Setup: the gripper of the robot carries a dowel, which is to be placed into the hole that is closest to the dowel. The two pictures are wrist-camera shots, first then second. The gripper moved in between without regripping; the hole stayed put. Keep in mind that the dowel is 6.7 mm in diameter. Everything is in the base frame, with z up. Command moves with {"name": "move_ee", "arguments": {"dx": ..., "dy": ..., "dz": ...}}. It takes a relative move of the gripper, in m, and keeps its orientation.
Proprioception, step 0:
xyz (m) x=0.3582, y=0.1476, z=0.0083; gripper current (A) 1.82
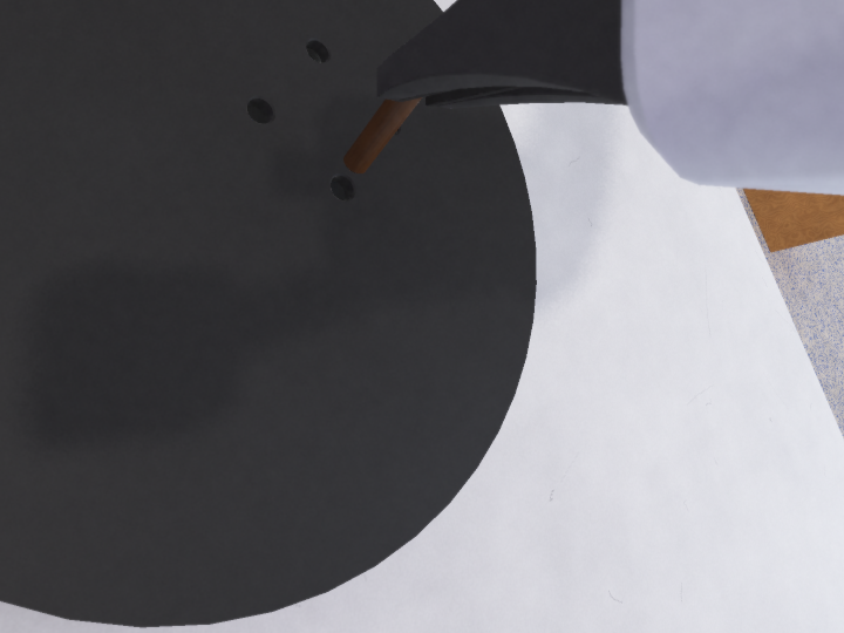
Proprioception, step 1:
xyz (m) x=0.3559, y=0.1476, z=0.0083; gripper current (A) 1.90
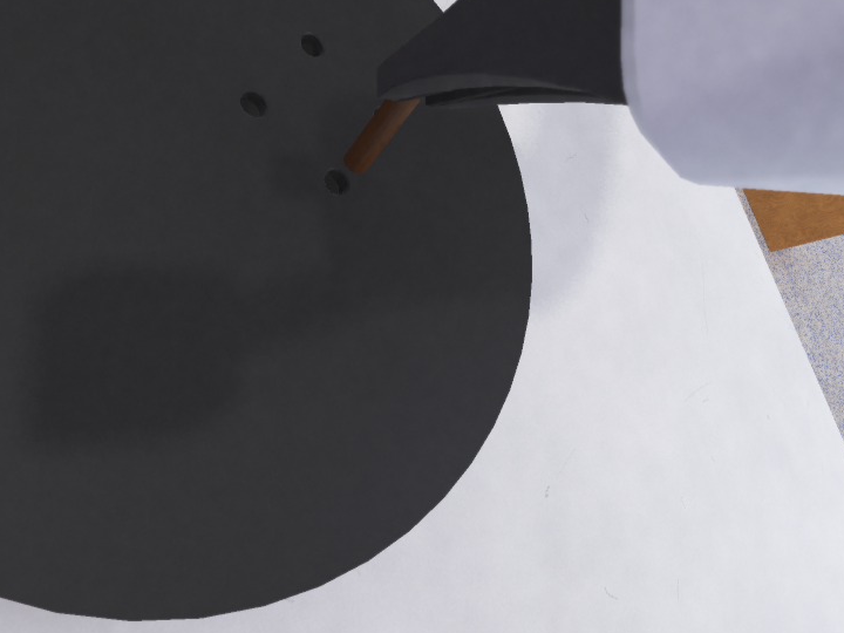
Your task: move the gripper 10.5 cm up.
{"name": "move_ee", "arguments": {"dx": 0.0000, "dy": 0.0000, "dz": 0.1050}}
